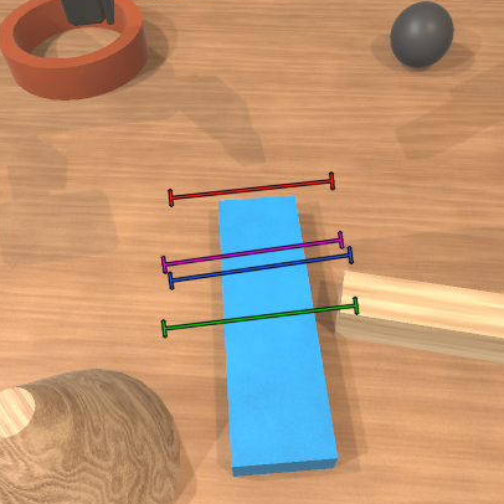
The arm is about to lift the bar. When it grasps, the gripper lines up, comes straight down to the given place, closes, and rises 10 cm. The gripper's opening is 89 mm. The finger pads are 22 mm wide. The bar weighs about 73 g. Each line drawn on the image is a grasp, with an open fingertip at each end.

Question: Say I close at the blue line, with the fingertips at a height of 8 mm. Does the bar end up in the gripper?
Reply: Yes.
